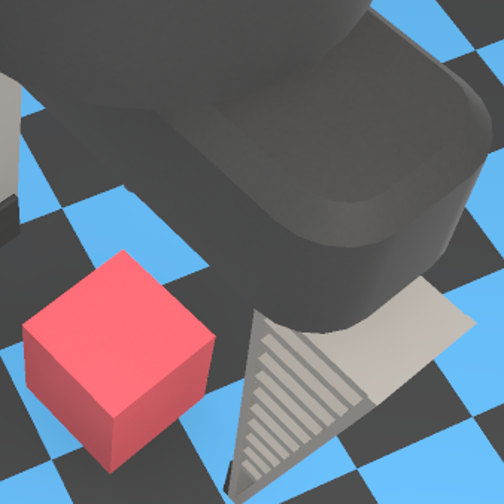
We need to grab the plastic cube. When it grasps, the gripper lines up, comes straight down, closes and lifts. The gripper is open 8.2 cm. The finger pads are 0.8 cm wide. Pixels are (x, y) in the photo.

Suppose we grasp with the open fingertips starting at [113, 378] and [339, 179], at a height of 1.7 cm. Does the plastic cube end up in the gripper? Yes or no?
No
